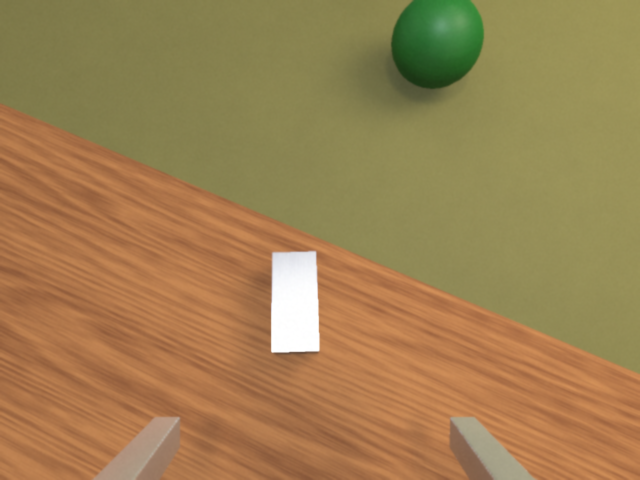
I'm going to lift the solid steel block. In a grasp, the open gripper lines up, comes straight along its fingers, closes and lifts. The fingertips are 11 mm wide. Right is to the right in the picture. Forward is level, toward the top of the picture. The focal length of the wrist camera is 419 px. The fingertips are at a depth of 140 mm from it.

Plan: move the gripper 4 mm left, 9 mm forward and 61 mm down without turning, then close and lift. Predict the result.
The fingers miss it, and close on air.

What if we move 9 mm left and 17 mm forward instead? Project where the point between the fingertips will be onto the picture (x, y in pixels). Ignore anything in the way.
[290, 379]
